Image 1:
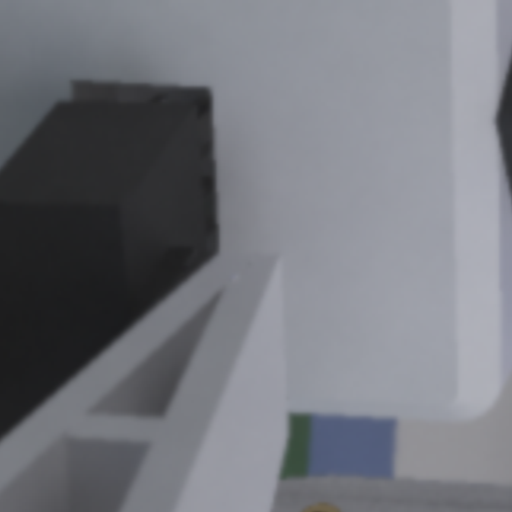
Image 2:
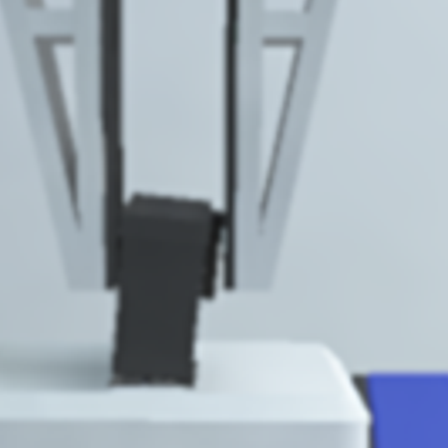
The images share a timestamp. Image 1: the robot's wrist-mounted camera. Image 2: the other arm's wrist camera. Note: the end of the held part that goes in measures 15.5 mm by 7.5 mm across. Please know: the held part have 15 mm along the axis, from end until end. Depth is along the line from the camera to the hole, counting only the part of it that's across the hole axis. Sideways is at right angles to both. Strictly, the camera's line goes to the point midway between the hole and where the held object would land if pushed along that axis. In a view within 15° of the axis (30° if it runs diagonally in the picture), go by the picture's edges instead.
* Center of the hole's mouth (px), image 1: [148, 217]
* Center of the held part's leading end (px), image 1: [139, 226]
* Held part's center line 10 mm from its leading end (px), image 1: [83, 310]
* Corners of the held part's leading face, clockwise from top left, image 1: [60, 98], [197, 101], [216, 349], [84, 347]
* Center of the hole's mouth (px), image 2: [155, 373]
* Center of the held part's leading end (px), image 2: [155, 360]
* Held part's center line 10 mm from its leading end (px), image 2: [164, 257]
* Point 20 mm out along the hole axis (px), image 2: [154, 163]
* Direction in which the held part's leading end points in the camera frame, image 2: [-0.11, 0.95, 0.30]
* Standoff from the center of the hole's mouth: 1.3 mm
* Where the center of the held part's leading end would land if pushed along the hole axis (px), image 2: [155, 373]
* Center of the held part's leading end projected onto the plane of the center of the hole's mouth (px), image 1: [148, 218]

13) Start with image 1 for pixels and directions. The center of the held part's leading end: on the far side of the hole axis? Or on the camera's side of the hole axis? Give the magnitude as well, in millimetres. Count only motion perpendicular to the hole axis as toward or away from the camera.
0.0 mm

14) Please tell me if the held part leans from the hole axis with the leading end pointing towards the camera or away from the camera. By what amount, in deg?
Away, 1.1 deg

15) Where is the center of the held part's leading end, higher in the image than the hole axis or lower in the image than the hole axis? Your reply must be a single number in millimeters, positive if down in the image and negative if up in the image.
0.0

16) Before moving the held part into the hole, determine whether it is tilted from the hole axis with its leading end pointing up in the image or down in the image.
Up

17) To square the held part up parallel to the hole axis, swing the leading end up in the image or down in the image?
Down

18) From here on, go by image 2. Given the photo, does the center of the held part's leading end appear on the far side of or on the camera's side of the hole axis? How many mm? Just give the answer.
0.0 mm
